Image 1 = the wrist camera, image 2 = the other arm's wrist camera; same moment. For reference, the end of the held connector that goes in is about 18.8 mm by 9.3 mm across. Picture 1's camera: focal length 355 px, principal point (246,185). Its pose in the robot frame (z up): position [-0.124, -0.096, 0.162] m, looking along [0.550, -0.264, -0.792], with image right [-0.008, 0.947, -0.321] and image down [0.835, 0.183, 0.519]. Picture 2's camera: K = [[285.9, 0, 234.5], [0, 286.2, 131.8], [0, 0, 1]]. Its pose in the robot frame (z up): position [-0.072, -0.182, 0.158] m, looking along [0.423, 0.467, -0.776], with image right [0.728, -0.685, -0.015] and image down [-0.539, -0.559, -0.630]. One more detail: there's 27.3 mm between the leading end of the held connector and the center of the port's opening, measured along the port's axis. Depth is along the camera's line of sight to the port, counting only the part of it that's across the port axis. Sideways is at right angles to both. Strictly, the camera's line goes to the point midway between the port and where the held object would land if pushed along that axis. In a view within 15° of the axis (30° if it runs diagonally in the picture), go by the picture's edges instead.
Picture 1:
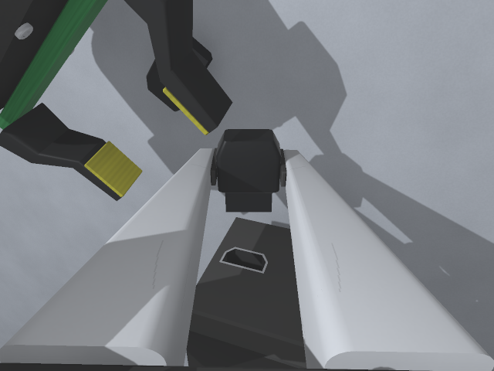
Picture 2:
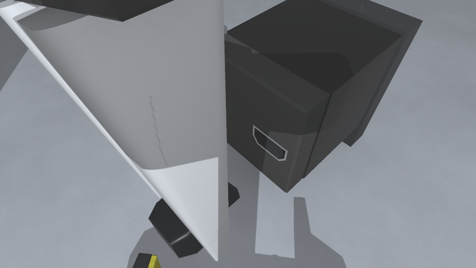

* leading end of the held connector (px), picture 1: (248,205)
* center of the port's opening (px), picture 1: (245,258)
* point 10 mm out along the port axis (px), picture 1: (245,242)
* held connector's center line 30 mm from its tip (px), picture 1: (248,141)
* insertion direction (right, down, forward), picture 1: [-0.01, 0.83, 0.55]
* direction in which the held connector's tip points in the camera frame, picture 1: [0.00, 0.83, 0.56]
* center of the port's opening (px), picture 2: (268,145)
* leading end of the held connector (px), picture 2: (225,185)
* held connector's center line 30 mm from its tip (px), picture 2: (169,232)
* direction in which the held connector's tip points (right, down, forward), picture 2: [0.72, -0.54, 0.44]
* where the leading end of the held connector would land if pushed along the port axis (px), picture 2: (268,150)
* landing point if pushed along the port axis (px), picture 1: (248,253)
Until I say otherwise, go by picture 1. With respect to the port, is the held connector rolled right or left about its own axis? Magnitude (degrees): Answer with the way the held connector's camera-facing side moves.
right, 18 degrees
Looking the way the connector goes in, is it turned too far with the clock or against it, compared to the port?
Against it
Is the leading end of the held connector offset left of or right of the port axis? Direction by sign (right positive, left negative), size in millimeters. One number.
1.3
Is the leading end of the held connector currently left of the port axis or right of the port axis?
right
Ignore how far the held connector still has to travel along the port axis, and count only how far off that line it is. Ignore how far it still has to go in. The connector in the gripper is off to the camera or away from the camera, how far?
Away from the camera, 3.7 mm.
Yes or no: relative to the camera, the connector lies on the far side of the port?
Yes
